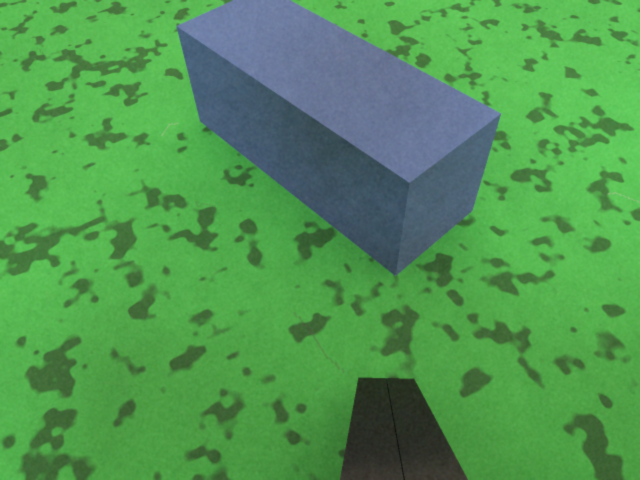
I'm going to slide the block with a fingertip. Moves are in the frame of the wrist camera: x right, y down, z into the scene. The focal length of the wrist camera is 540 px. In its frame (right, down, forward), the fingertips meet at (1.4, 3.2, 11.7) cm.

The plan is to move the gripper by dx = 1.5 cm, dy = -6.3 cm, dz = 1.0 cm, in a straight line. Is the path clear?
No

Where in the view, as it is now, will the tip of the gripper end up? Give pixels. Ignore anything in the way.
(443, 110)

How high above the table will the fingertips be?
3.5 cm

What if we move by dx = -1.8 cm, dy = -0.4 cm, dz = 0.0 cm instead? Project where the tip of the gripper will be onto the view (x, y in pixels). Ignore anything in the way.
(303, 370)

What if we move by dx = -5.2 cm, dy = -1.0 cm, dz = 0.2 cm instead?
(149, 339)

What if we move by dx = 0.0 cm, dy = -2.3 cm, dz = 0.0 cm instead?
(385, 282)
